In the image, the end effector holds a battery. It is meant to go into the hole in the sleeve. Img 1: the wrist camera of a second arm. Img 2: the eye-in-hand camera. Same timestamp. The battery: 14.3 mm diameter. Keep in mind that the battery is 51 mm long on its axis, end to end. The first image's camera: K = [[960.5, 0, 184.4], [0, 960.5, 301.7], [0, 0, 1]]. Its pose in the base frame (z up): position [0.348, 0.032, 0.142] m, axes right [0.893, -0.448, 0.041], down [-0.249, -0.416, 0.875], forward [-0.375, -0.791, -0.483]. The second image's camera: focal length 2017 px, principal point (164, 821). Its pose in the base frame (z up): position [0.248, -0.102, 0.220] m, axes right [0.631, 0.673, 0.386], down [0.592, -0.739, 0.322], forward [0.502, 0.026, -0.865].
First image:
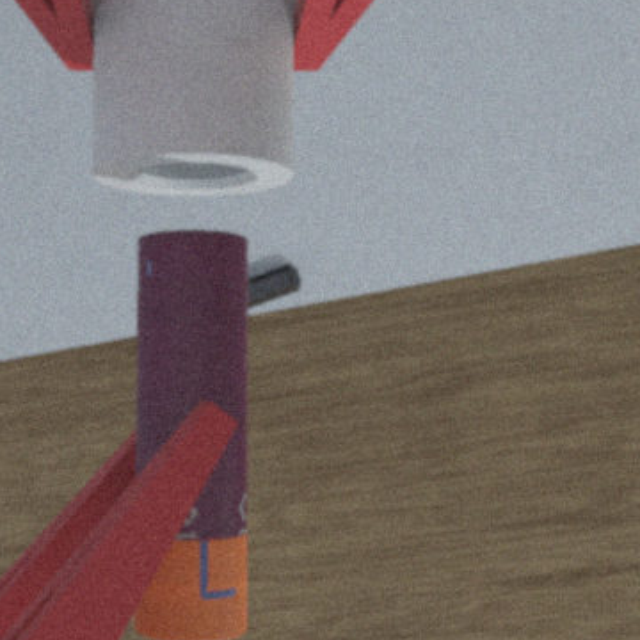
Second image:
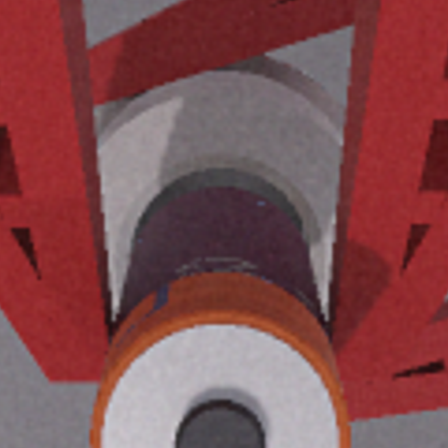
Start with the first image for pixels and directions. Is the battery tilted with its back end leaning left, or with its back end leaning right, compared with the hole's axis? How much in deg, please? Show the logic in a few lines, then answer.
Tip at (192, 237)
50 mm back along its center line: (190, 629)
If it were straight, that would be at (190, 629)
The difference has a component of 0.0 px right
At about 7.92 px/mm, that's 0.0 / 7.92 = 0.0 mm
Its back end leans asin(0.0 / 50) = 0° that way
=> 0°
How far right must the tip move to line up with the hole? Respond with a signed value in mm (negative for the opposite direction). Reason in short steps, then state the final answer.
Tip at (192, 237), hole at (192, 176)
Gap along the axis ≈ 7.9 mm
Pushed straight in, it lands at (192, 176)
Its miss has a component of 0.0 px left
Scale that way ≈ 7.64 px/mm
Offset = 0.0 / 7.64 = 0.0 mm
=> 0.0
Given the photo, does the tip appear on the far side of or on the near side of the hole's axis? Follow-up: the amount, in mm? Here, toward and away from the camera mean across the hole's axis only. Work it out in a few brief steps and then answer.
Tip at (192, 237), hole at (192, 176)
Gap along the axis ≈ 7.9 mm
Pushed straight in, it lands at (192, 176)
Its miss has a component of 0.0 px to the near side
Scale that way ≈ 1.59 px/mm
Offset = 0.0 / 1.59 = 0.0 mm
=> 0.0 mm
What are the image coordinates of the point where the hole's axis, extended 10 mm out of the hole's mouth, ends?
(192, 252)
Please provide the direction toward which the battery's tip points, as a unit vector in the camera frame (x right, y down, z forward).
[0.01, -1.00, 0.08]
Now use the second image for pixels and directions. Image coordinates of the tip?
(219, 281)
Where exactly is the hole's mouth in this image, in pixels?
(219, 264)
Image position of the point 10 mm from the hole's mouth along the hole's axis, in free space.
(219, 286)
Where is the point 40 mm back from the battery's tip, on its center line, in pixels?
(219, 401)
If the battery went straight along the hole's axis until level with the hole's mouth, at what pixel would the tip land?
(219, 264)
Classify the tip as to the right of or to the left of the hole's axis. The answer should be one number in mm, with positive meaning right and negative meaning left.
0.0
